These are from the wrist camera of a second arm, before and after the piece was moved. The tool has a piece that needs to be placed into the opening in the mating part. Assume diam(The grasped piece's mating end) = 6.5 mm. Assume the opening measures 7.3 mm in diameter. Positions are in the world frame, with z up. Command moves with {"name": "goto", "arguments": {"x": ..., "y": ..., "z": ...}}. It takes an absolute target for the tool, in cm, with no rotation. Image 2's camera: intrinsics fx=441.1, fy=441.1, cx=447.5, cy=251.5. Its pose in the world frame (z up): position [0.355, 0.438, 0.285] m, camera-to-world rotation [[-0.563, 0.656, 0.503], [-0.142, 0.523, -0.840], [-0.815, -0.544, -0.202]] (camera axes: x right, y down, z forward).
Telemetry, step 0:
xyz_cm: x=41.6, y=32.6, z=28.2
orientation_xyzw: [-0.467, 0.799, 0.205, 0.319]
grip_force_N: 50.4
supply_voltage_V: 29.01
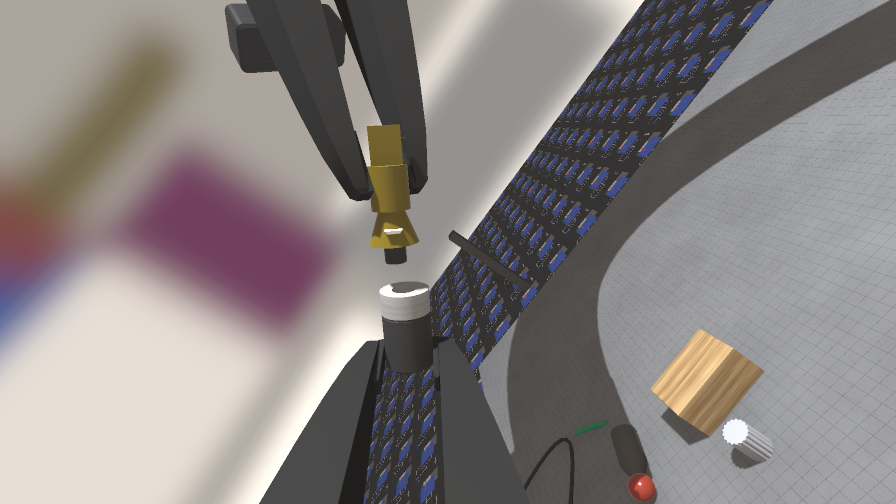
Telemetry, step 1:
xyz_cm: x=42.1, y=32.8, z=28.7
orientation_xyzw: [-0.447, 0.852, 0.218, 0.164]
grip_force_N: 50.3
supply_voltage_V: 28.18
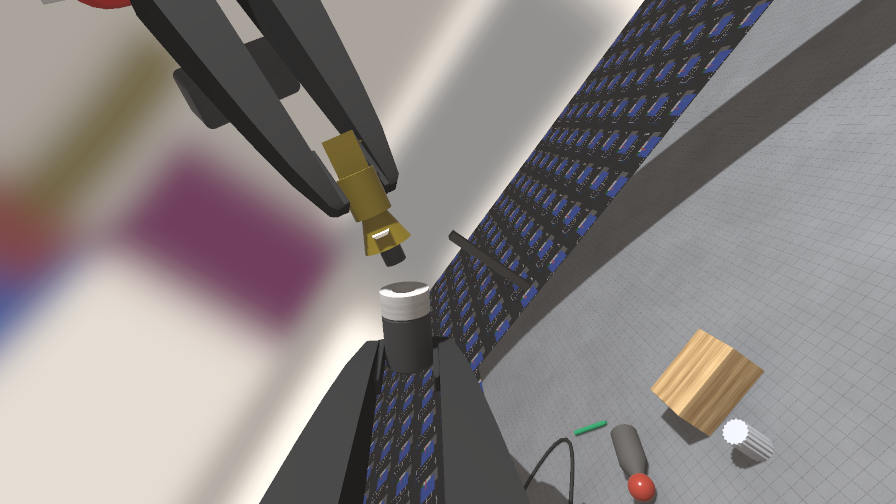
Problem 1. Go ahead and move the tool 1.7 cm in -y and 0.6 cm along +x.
{"name": "goto", "arguments": {"x": 42.7, "y": 31.1, "z": 28.7}}

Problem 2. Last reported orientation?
[-0.447, 0.852, 0.218, 0.164]
